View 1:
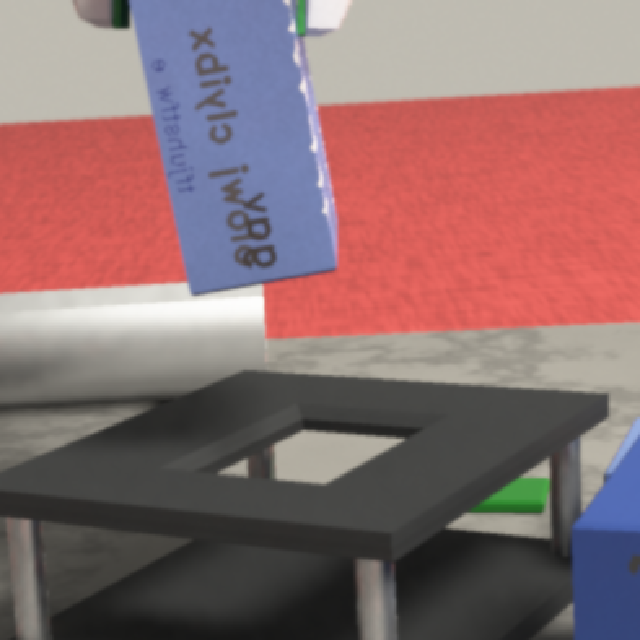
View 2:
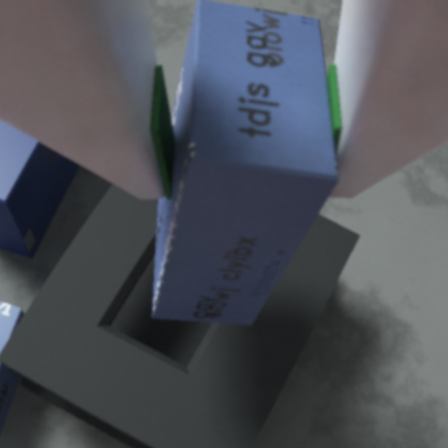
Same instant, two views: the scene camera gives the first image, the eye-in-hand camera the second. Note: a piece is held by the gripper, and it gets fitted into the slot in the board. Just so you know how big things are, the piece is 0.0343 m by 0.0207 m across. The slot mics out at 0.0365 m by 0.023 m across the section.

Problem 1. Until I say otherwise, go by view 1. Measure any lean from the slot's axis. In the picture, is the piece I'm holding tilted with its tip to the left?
No

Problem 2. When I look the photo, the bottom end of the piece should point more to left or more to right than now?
left

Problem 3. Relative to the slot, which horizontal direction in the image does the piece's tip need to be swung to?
Left

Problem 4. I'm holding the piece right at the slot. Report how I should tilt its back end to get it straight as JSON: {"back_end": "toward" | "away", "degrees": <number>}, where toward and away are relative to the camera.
{"back_end": "away", "degrees": 3}

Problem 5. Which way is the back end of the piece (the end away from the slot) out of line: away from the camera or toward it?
Toward it

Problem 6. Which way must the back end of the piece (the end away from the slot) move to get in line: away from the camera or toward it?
Away from the camera

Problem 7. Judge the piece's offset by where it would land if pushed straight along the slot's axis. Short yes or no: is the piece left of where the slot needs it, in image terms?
Yes

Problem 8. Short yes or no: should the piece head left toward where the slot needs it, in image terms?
No

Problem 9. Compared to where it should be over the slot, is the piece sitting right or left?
left

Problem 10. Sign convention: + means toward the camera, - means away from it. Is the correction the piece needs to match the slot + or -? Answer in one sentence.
The correction is +.
